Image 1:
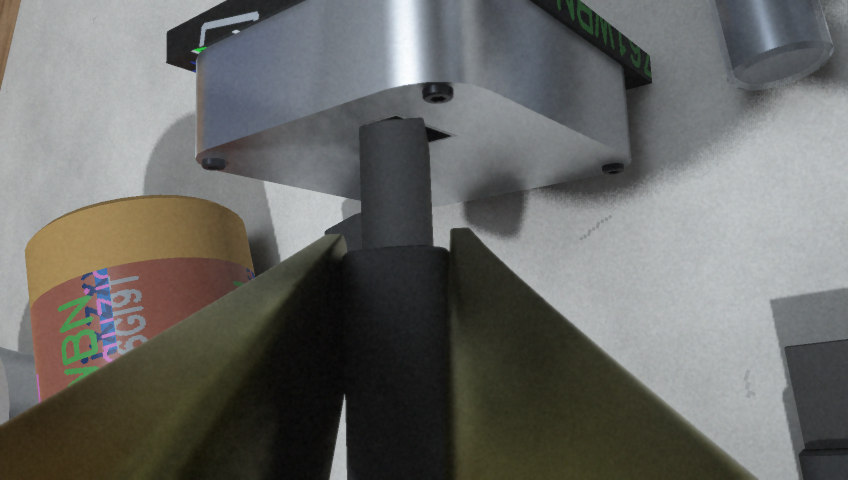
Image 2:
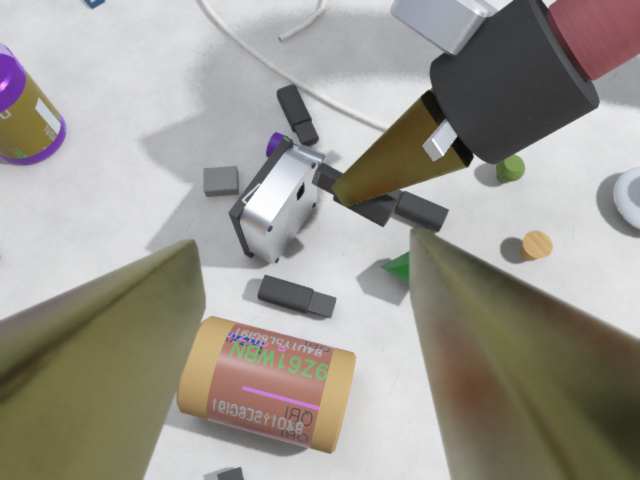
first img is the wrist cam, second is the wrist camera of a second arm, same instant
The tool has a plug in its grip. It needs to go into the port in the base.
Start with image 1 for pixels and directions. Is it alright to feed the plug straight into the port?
No. Roll the plug 34.6° anticlockwise, as seen from its back end. Shift the plug 1.3 mm to the right and 18.1 mm further from the camera. Then guide it straight in.
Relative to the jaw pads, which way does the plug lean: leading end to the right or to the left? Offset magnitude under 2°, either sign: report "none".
none
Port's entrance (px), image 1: (403, 132)
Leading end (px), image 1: (395, 135)
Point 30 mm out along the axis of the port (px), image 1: (410, 307)
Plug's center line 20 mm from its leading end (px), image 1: (400, 271)
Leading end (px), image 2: (316, 174)
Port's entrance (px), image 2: (300, 192)
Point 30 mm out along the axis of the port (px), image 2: (338, 213)
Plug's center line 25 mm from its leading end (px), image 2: (349, 191)
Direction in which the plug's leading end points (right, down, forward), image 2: [-0.86, -0.48, 0.18]
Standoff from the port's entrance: 6.1 mm
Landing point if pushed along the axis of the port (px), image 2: (308, 169)
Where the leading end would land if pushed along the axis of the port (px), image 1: (394, 95)
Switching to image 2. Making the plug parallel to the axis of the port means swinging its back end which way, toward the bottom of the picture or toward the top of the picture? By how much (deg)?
0.0°
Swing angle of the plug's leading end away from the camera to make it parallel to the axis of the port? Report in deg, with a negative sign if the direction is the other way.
0.0
